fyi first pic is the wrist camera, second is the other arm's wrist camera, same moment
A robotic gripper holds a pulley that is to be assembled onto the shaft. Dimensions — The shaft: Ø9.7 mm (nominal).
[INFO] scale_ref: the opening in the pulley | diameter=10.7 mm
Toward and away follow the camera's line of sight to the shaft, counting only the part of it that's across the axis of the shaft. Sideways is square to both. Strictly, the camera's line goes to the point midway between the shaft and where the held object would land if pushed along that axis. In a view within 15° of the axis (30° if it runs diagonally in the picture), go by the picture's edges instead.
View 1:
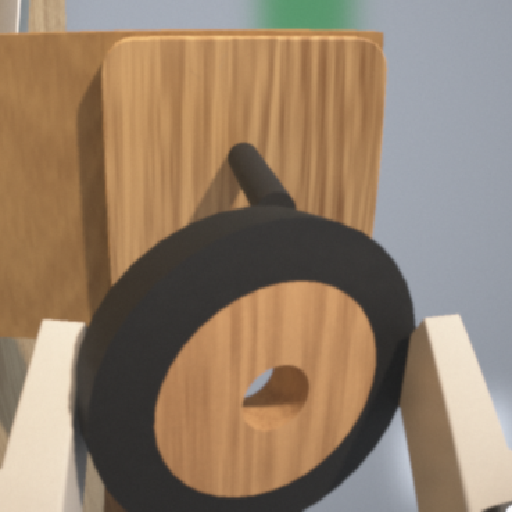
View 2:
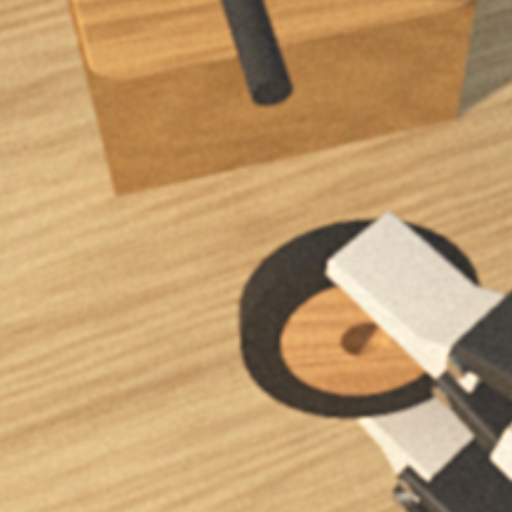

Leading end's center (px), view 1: (243, 369)
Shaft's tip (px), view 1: (276, 211)
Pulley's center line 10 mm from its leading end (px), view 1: (276, 398)
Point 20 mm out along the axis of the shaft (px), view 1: (299, 249)
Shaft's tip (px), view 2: (272, 93)
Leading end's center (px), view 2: (360, 305)
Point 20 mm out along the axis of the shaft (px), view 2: (296, 166)
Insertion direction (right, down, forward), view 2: [-0.29, -0.84, 0.46]
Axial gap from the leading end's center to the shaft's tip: 48.0 mm
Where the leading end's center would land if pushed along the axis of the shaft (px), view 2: (300, 127)
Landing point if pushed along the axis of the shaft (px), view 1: (208, 239)
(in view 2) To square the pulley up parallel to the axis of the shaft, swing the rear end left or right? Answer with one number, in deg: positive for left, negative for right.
-7
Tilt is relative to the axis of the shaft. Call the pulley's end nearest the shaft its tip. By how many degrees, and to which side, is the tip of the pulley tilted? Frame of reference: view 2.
7° to the right
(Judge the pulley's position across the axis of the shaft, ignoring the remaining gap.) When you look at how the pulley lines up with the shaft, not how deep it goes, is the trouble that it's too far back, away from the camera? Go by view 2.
Yes
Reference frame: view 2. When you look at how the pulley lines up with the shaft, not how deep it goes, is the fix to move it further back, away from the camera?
No
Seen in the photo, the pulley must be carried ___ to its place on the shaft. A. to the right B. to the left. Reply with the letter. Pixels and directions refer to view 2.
B
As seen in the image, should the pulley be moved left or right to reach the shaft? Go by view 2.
Left
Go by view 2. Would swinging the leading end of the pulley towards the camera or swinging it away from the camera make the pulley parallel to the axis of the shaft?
Towards
